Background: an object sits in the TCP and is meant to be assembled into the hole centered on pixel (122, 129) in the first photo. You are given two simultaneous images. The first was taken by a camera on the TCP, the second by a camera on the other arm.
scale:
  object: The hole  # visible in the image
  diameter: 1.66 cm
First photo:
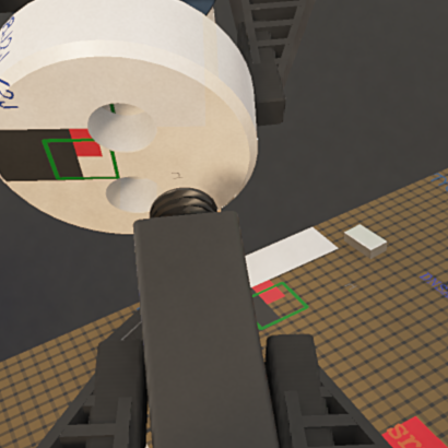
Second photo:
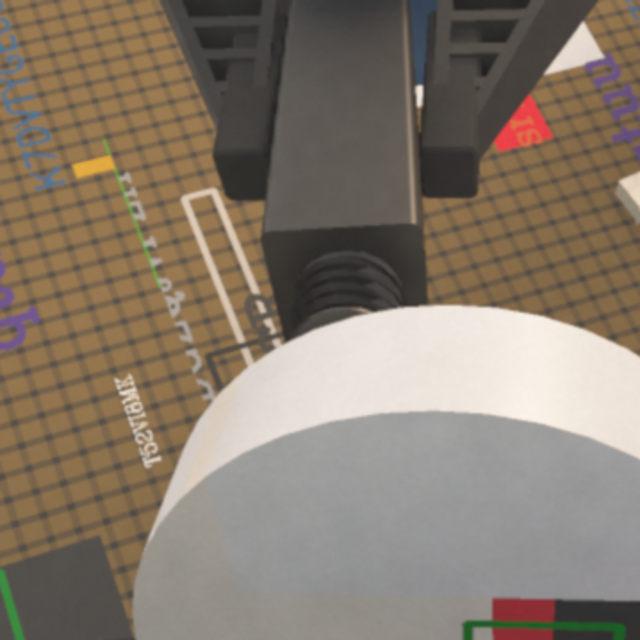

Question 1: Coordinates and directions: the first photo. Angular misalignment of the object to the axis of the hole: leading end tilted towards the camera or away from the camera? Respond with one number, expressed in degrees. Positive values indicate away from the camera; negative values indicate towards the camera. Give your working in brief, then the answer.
If it were straight, the object would be seen about 54° from end-on
It's seen about 43° from end-on
Its back end leans 54 - 43 = 11° towards the camera, so its leading end points away from the camera
So: 11
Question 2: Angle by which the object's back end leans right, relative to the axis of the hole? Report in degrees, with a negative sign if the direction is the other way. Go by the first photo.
4
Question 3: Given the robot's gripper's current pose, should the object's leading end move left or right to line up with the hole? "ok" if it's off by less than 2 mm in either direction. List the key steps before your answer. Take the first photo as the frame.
Leading end at [183, 212], hole at [122, 129]
Gap along the axis ≈ 25.0 mm
Pushed straight in, it lands at [182, 127]
Its miss has a component of 59.7 px right
Scale that way ≈ 4.15 px/mm
Offset = 59.7 / 4.15 = 14.4 mm
So: left
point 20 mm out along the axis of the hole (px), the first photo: [119, 196]
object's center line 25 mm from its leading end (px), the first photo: [194, 297]
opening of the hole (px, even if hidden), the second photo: [443, 480]
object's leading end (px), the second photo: [348, 357]
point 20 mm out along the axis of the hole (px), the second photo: [454, 381]
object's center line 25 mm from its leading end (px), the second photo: [351, 233]
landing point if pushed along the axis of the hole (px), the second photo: [320, 476]
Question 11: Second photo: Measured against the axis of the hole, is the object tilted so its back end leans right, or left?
left
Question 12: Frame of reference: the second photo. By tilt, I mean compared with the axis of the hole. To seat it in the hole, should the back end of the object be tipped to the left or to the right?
right
